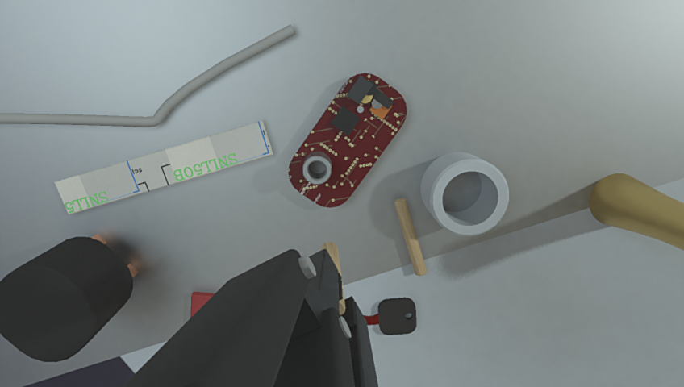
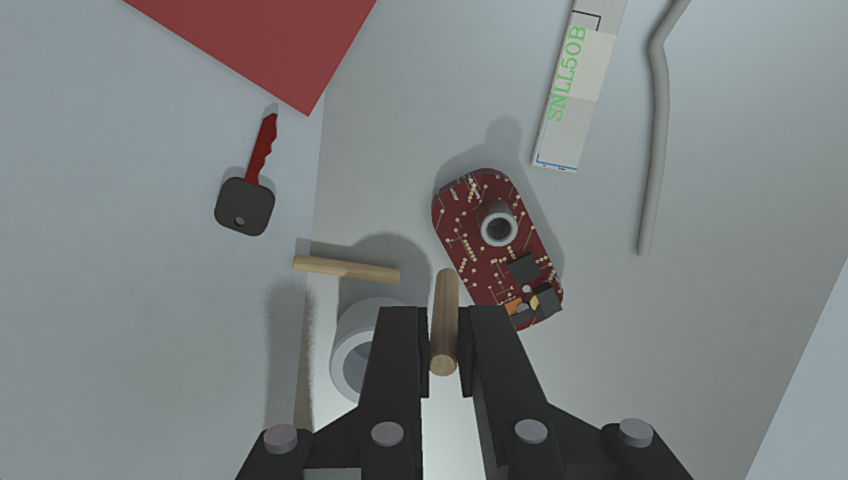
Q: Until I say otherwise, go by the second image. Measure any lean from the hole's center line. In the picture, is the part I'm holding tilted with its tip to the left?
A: No

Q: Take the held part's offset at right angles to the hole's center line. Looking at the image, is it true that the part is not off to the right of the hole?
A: Yes

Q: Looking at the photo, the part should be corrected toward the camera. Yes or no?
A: No

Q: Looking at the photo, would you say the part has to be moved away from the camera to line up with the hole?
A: Yes

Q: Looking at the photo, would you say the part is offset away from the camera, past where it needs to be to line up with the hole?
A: No
